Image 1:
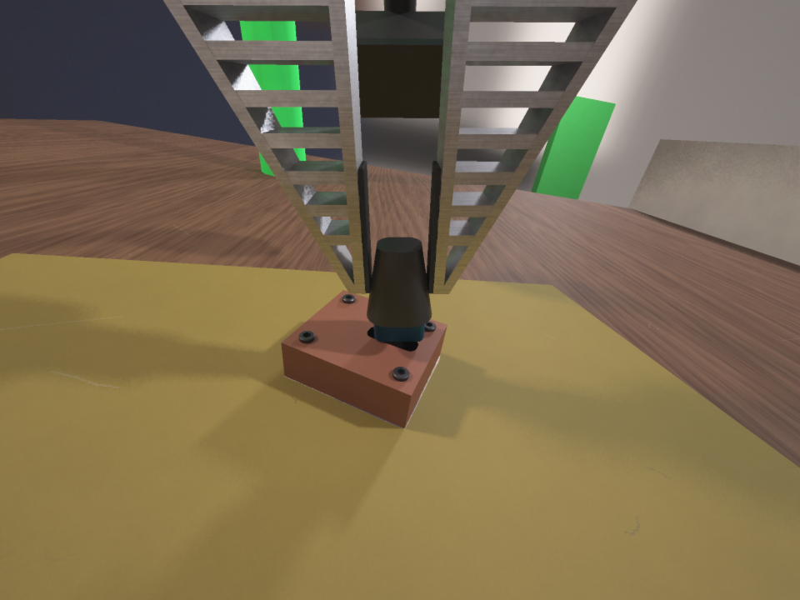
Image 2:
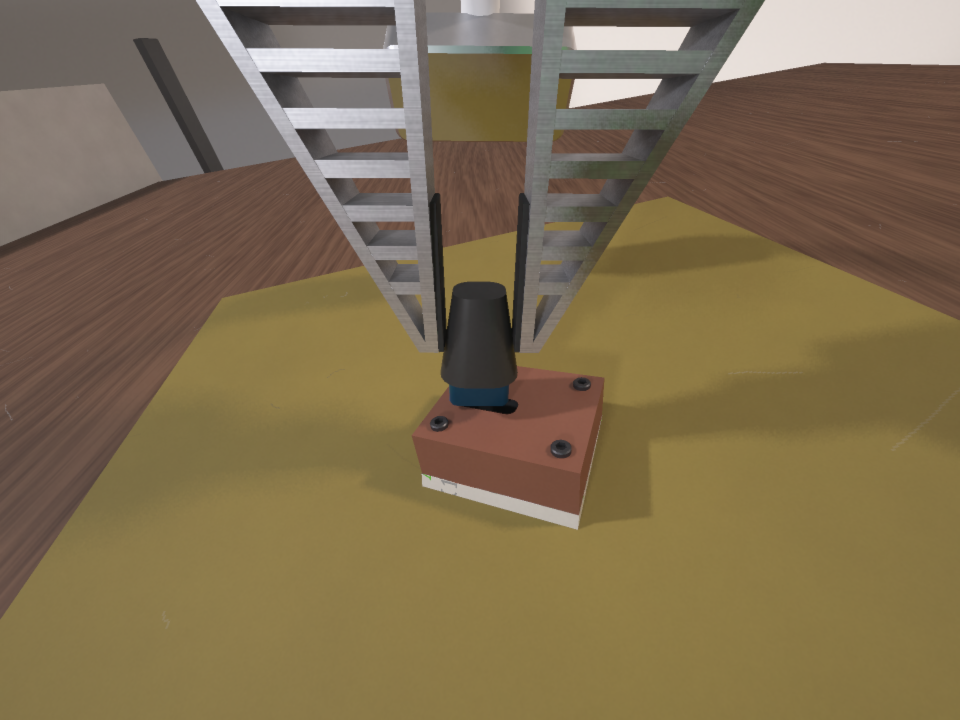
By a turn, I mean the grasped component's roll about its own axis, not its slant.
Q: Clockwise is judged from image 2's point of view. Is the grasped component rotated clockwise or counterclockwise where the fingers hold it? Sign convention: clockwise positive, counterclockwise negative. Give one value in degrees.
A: 0
